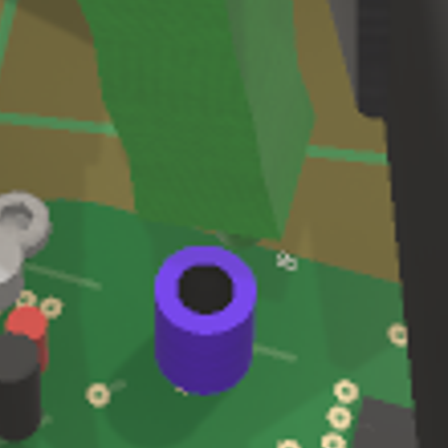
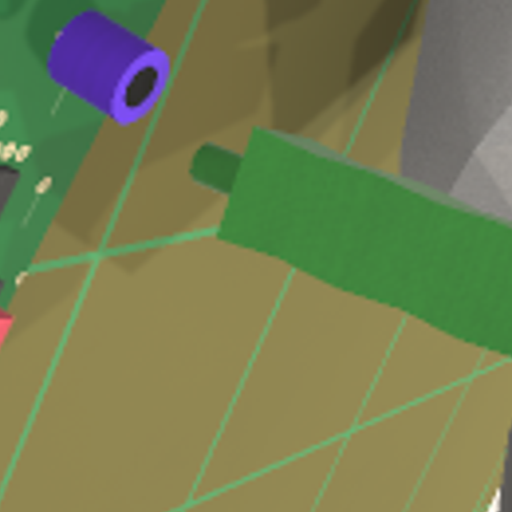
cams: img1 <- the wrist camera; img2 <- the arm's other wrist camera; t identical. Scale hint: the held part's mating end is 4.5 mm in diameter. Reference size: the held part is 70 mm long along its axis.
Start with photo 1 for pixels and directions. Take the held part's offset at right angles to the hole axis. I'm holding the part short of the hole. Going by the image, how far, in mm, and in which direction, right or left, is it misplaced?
2.9 mm, right
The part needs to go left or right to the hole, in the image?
Left
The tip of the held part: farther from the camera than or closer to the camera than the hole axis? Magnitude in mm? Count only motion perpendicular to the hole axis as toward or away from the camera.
closer, 1.3 mm
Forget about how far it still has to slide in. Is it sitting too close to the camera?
Yes
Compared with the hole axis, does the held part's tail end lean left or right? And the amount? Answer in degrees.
left, 10.4°
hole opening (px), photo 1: (205, 288)
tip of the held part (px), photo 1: (242, 226)
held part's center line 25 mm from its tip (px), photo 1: (191, 17)
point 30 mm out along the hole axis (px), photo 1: (212, 47)
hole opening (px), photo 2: (141, 87)
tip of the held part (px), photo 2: (202, 162)
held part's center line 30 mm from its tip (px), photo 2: (454, 264)
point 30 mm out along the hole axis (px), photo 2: (373, 232)
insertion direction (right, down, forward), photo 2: [-0.83, -0.52, 0.20]
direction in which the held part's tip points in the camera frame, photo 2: [-0.89, -0.36, 0.28]
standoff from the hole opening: 10.4 mm
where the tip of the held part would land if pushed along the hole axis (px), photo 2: (124, 112)
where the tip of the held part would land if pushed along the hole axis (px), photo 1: (238, 304)
